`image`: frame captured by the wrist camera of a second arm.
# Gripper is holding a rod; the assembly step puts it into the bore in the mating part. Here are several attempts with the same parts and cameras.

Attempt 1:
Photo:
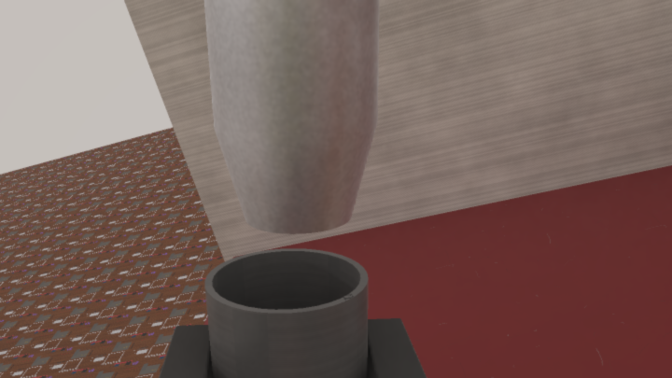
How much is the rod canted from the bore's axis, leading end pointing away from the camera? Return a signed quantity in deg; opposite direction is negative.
0
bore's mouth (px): [286, 277]
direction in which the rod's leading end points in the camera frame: [0.04, 0.92, 0.38]
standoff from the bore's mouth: 11.6 mm

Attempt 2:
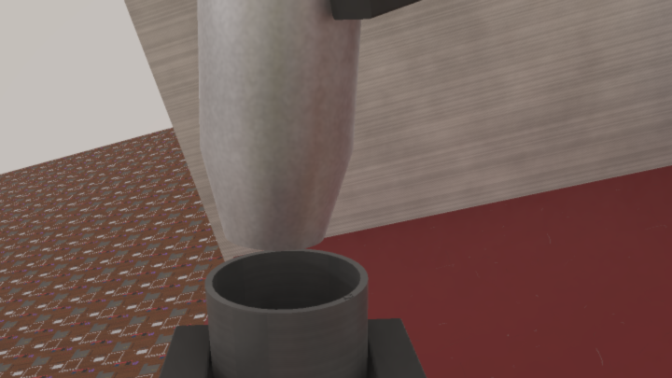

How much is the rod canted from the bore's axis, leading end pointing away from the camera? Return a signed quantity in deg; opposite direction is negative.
-1
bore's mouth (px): [286, 277]
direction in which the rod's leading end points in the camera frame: [-0.02, 0.93, 0.36]
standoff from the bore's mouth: 7.0 mm

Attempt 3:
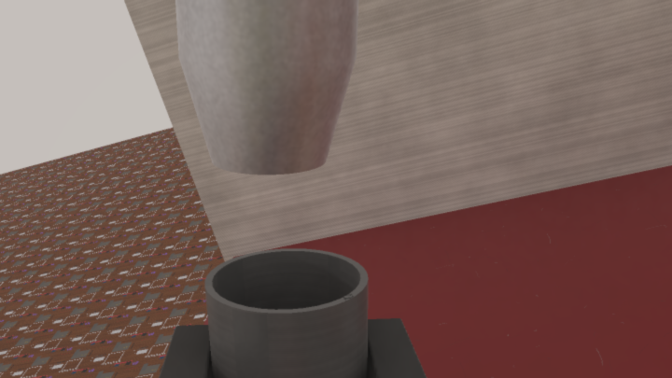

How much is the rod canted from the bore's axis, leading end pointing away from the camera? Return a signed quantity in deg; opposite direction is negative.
1
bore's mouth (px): [286, 277]
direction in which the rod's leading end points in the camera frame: [0.01, 0.92, 0.39]
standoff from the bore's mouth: 21.8 mm

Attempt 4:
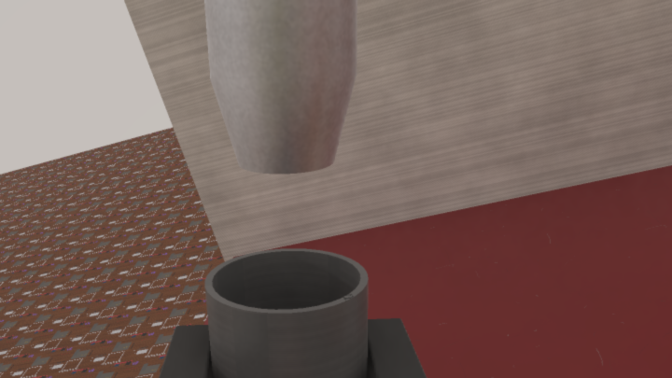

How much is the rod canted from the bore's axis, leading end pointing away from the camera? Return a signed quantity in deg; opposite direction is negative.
0
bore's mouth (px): [286, 277]
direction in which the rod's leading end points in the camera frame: [0.04, 0.92, 0.38]
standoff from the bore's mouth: 16.9 mm

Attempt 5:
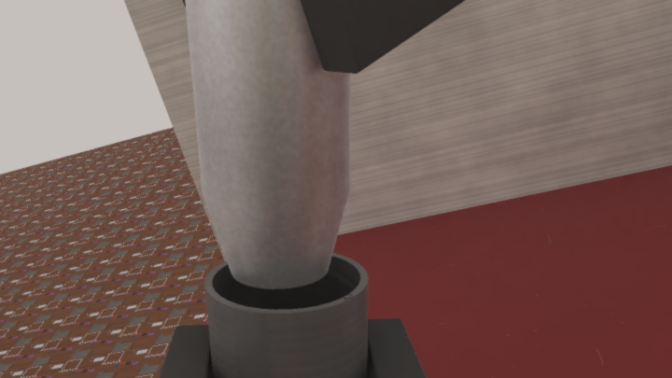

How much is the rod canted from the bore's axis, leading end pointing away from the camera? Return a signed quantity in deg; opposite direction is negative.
0
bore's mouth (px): [286, 277]
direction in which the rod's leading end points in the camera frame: [0.04, 0.92, 0.38]
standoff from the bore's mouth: 0.1 mm
